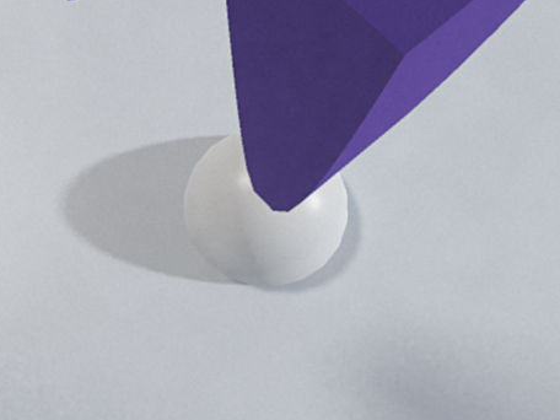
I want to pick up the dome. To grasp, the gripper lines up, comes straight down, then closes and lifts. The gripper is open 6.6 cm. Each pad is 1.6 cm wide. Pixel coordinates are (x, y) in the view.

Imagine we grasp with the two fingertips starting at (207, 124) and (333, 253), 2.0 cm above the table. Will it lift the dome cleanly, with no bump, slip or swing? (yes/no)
no
